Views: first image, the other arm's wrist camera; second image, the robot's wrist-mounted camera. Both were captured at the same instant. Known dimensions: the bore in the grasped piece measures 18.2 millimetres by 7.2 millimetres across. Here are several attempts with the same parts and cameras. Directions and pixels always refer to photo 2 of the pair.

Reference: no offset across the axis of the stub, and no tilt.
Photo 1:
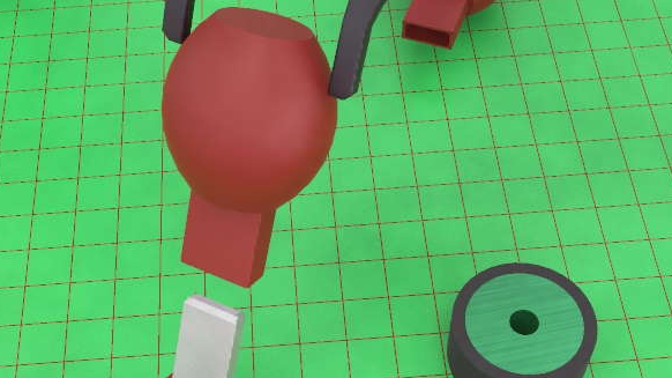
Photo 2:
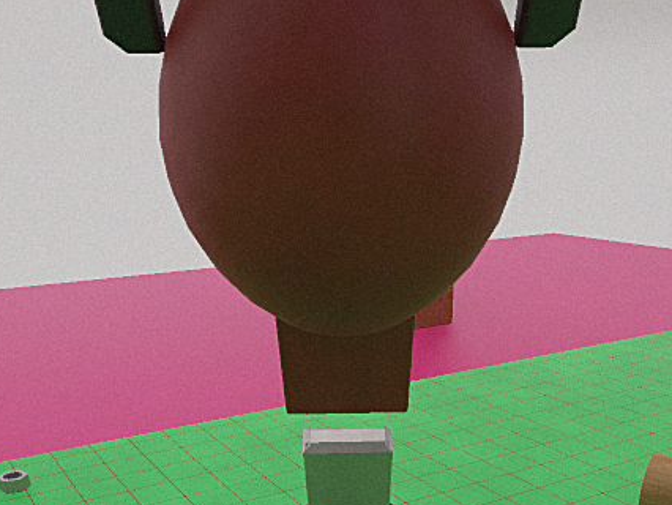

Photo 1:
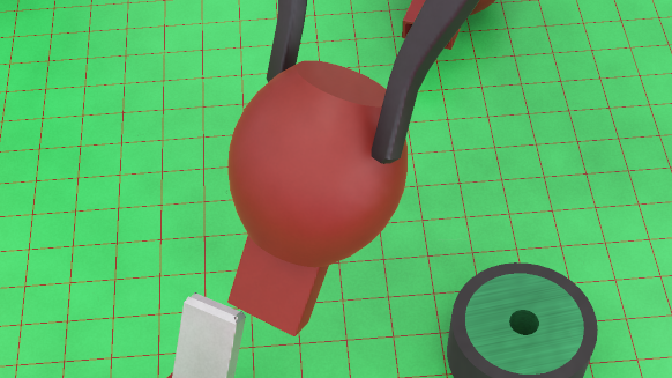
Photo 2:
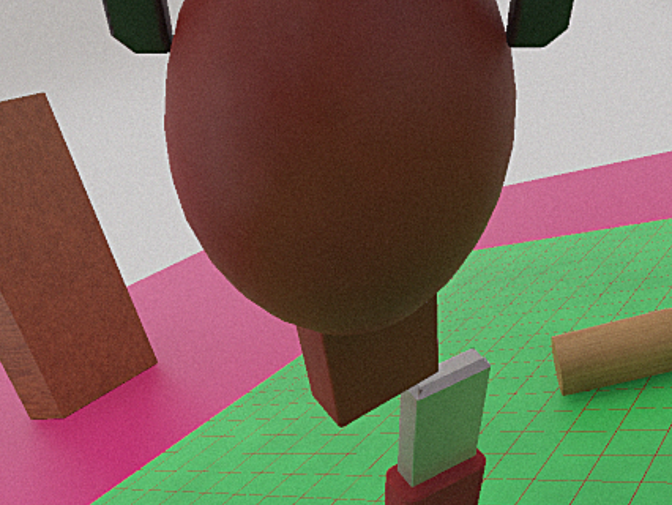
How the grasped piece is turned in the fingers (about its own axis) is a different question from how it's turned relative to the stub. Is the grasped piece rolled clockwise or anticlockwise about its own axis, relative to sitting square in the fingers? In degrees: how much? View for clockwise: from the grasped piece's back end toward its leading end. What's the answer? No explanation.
32° anticlockwise

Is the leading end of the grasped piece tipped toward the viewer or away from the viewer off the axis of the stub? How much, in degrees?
4° away

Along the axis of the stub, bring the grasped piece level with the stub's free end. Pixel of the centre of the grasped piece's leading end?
(375,400)

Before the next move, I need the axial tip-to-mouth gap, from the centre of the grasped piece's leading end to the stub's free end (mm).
4.3
